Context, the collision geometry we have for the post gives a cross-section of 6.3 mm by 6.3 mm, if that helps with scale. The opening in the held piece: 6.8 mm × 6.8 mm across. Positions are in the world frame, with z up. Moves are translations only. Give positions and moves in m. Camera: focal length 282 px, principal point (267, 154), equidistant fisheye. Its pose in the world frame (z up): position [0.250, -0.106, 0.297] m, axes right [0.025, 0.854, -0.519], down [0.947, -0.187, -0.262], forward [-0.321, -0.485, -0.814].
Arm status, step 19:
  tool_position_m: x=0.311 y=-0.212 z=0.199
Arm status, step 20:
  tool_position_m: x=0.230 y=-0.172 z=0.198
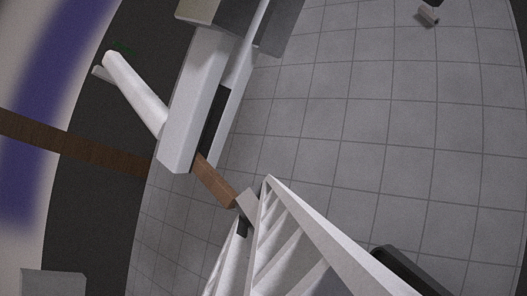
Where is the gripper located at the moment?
x=0.230 y=-0.172 z=0.198

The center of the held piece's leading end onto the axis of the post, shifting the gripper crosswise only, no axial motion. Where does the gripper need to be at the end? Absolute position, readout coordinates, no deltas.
x=0.235 y=-0.177 z=0.199

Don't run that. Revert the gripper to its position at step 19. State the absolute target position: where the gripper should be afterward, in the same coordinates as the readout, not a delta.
x=0.311 y=-0.212 z=0.199
